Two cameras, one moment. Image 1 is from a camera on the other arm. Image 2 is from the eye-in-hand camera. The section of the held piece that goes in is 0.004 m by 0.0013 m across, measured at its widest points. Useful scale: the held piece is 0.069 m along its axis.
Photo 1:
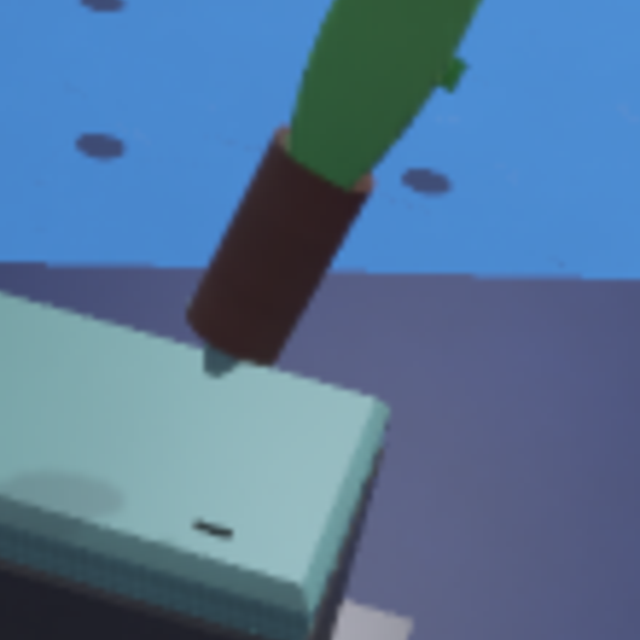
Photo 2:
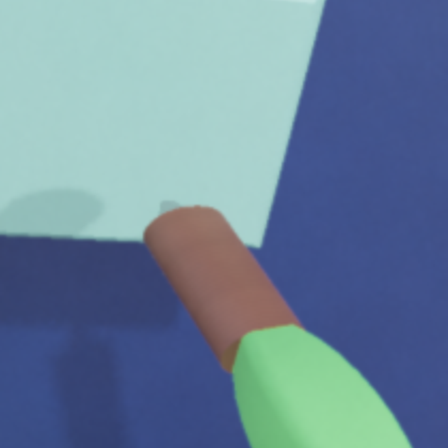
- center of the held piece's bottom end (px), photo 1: [211, 374]
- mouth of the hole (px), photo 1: [213, 530]
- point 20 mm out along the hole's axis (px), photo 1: [247, 355]
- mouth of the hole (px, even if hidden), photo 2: [179, 212]
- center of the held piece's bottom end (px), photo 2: [167, 202]
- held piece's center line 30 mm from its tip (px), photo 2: [287, 382]
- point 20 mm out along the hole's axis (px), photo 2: [204, 316]
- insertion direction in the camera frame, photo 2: [-0.26, -0.55, 0.79]
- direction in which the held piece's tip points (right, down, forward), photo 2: [-0.50, -0.56, 0.66]
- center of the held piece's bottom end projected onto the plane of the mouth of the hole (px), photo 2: [154, 148]
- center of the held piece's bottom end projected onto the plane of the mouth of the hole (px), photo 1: [194, 467]
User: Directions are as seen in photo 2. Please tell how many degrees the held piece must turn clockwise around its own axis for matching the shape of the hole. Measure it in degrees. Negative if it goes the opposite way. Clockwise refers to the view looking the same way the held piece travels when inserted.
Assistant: -1
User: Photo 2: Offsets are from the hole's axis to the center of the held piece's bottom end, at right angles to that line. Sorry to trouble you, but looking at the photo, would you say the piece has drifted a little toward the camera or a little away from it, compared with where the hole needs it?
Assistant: toward
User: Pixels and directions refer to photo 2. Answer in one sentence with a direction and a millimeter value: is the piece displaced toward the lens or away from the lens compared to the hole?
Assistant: It is displaced 10.2 mm toward the lens.
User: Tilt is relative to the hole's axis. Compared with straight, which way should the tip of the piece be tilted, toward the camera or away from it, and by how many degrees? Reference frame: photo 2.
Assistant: Away from the camera, 7°
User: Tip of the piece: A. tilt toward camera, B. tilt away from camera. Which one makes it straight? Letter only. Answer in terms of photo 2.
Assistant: B
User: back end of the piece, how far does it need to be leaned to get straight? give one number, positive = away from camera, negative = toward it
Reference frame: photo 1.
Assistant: +4°
